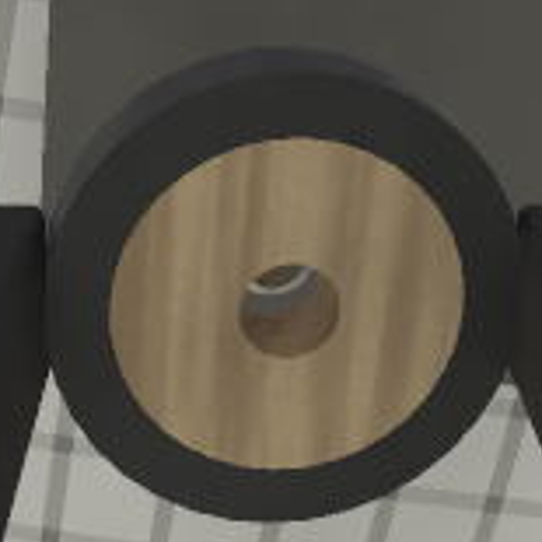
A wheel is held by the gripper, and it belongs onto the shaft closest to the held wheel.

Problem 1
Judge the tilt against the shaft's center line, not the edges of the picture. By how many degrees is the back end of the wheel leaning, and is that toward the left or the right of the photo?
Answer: 5°, toward the right.
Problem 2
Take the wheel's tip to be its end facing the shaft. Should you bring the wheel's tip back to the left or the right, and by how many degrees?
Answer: The right, 5°
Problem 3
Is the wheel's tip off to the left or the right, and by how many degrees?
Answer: The left, 5°
